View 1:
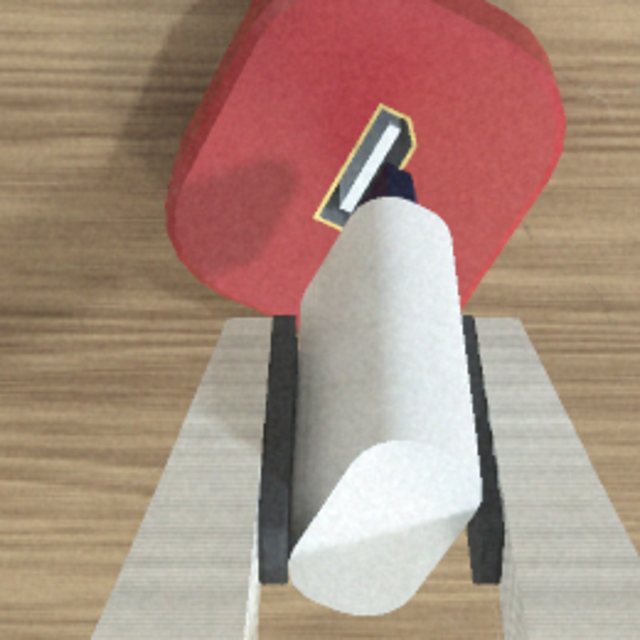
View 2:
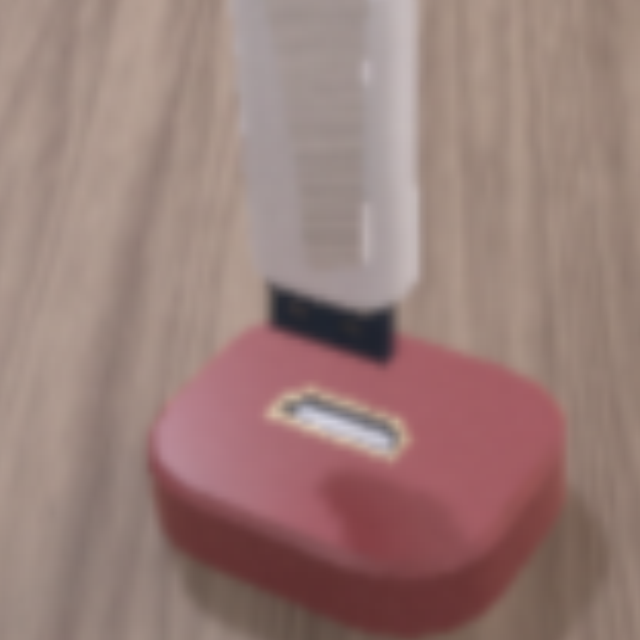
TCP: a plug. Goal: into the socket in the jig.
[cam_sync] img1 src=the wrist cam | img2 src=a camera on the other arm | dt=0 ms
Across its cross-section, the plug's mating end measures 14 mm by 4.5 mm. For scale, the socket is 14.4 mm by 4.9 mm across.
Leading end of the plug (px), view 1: (373, 226)
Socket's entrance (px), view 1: (369, 173)
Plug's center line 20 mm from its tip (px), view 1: (376, 339)
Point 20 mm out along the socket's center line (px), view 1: (373, 270)
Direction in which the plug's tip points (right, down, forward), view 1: [0.00, -0.54, 0.84]
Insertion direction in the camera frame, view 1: [0.00, -0.53, 0.85]
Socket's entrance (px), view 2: (341, 420)
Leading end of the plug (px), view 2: (337, 338)
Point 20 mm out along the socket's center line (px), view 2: (334, 276)
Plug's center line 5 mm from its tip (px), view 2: (335, 301)
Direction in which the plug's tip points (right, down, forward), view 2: [0.16, 0.81, 0.57]
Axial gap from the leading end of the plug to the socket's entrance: 11.6 mm
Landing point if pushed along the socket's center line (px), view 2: (341, 419)
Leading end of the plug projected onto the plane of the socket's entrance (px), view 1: (371, 172)
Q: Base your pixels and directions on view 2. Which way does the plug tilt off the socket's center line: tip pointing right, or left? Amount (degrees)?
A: 0°
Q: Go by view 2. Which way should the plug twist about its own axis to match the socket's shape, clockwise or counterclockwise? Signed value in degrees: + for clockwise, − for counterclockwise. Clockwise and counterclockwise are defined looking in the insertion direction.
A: 0
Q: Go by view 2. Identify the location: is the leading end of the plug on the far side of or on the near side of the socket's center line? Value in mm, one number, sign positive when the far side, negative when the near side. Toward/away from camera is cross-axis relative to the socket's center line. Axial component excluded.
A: 0.2
